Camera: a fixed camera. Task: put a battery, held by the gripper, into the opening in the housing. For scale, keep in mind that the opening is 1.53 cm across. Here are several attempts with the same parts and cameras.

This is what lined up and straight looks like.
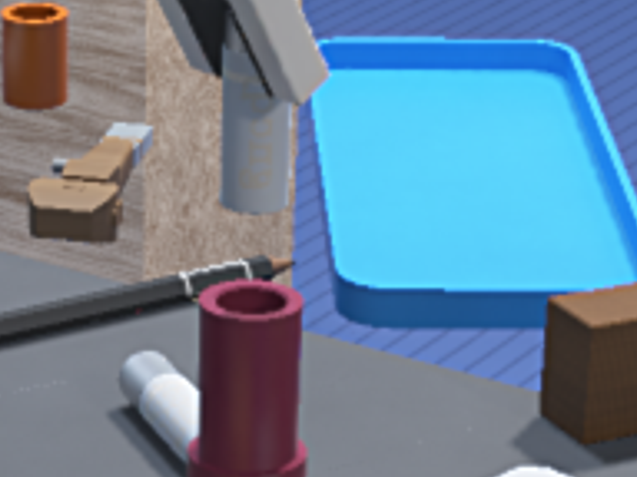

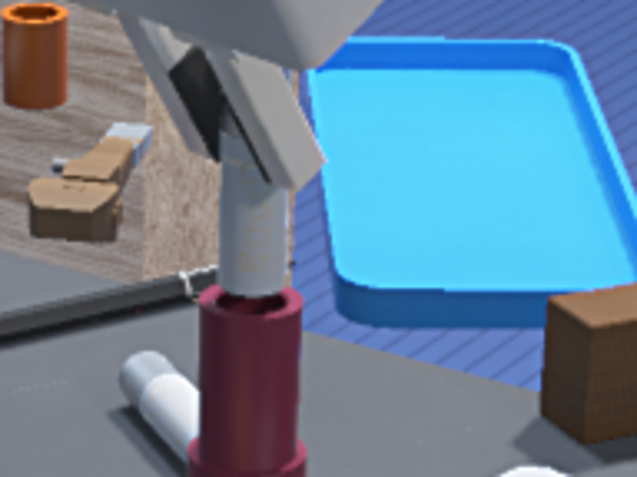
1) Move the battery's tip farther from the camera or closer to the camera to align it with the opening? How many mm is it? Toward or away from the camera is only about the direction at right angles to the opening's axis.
0.4 mm closer

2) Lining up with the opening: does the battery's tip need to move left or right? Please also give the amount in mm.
0.0 mm

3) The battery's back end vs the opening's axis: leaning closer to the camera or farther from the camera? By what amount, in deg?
0 degrees
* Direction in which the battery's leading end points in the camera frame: [0.00, 0.89, 0.46]

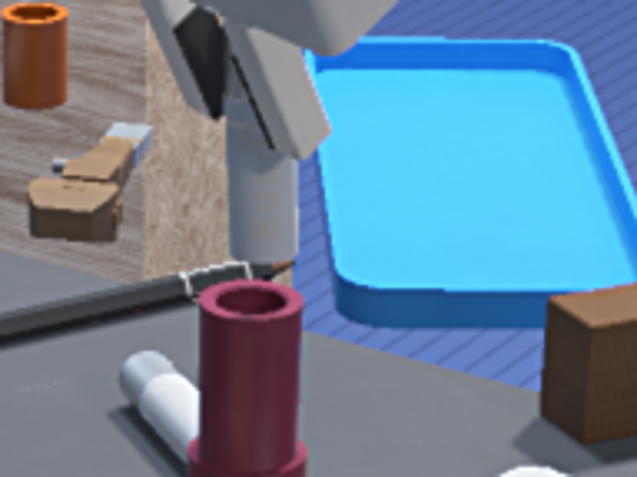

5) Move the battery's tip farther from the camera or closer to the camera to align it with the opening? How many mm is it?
7.2 mm farther

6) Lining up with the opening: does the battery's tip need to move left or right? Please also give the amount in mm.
2.4 mm left

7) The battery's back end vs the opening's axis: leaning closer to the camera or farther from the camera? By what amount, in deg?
3 degrees farther
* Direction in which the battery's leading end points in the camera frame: [0.05, 0.91, 0.40]

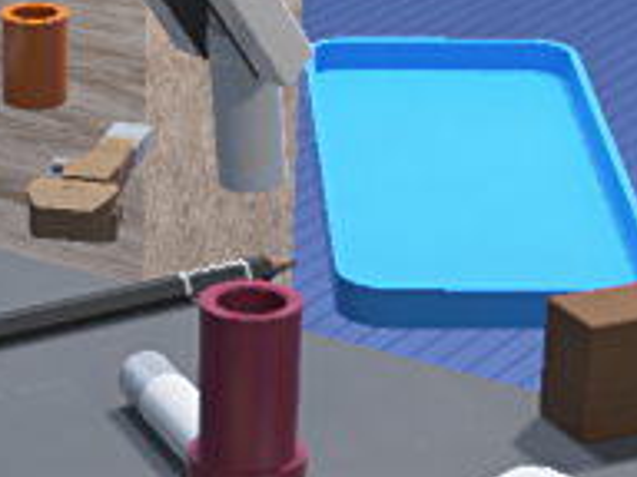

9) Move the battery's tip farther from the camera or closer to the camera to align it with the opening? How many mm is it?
0.2 mm closer

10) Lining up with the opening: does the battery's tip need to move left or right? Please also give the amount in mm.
0.4 mm right

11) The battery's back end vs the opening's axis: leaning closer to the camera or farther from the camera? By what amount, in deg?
5 degrees closer
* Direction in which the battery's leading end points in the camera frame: [0.09, 0.84, 0.53]

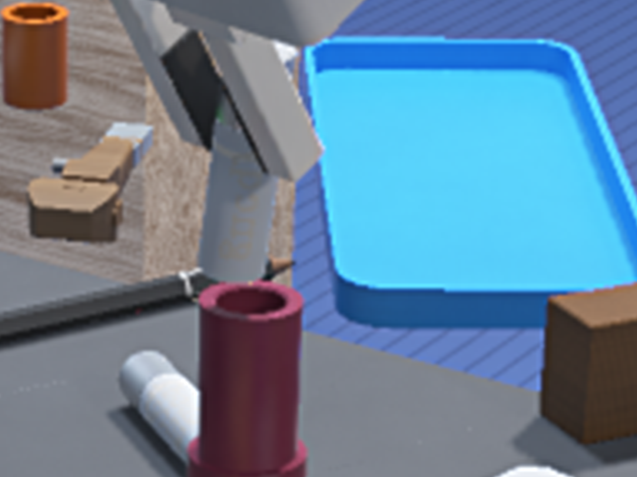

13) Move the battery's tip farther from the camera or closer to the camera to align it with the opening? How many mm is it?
4.2 mm farther

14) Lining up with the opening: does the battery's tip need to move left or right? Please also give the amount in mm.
4.5 mm right

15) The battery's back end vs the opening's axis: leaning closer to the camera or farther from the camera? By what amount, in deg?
6 degrees closer
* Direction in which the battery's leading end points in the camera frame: [-0.09, 0.83, 0.55]

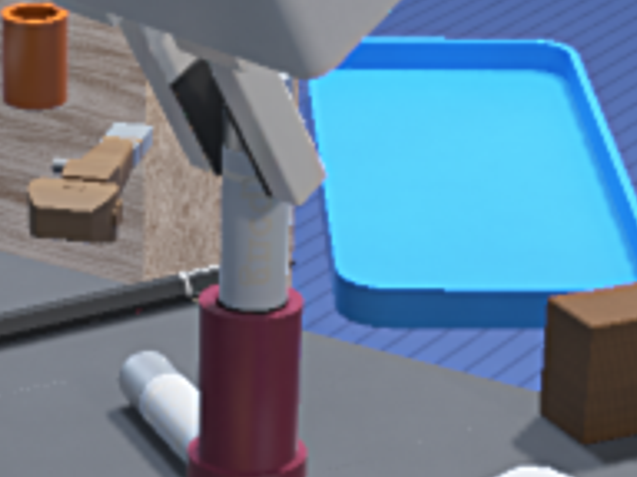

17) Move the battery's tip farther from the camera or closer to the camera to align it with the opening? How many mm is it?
0.3 mm farther

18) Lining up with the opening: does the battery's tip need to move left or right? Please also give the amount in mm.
0.3 mm left

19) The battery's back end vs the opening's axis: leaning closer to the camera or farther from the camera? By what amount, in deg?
0 degrees
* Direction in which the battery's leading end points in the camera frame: [0.00, 0.89, 0.46]
